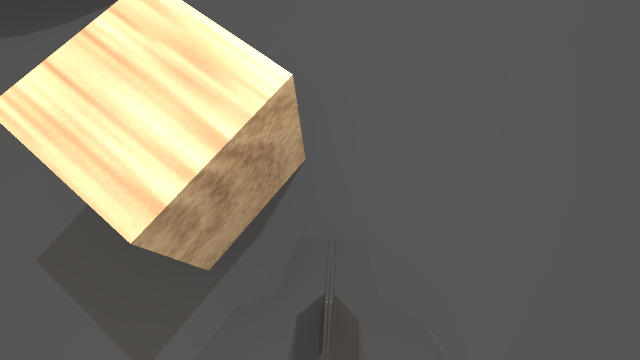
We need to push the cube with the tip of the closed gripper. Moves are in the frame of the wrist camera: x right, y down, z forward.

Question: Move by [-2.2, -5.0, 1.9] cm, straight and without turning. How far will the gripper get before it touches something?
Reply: About 2.2 cm

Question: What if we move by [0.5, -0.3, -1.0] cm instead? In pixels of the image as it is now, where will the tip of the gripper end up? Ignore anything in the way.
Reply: [350, 262]

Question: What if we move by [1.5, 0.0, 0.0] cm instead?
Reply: [377, 266]
